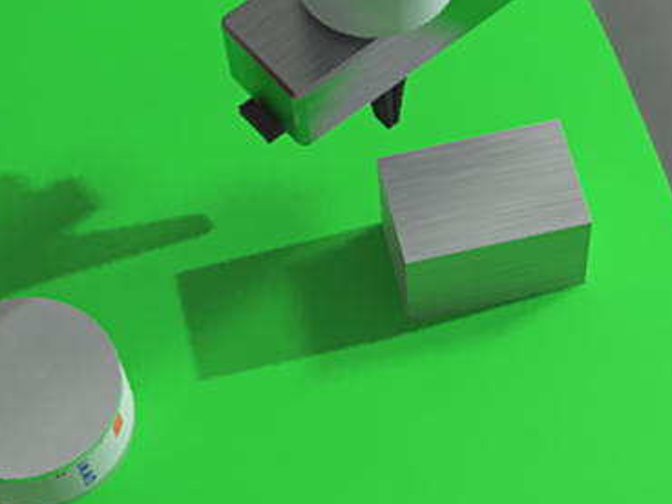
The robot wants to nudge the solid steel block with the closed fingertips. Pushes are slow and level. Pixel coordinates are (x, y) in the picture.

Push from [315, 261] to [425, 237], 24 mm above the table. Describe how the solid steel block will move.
It slides along with almost no turn.
